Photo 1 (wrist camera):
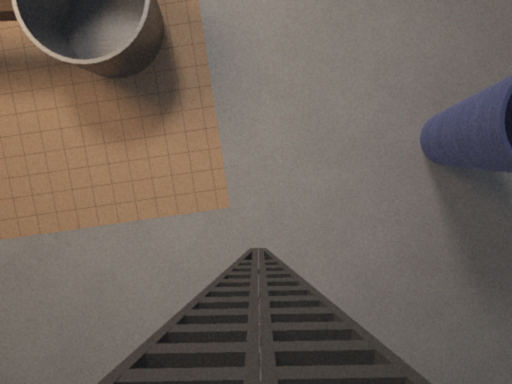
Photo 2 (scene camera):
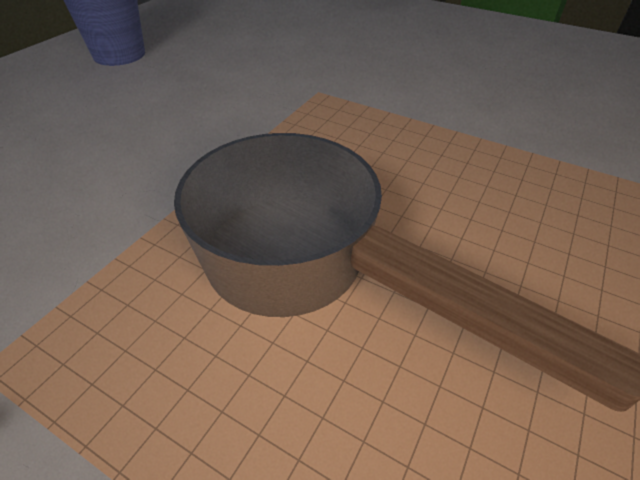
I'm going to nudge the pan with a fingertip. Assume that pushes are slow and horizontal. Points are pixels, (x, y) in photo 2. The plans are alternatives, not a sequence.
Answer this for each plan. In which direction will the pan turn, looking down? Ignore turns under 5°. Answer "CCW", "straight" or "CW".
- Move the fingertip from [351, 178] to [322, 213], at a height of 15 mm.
straight
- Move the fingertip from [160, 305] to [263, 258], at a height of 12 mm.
straight
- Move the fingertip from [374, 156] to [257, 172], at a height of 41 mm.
CCW
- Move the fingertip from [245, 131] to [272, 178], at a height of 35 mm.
straight
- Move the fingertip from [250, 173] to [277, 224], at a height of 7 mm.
straight
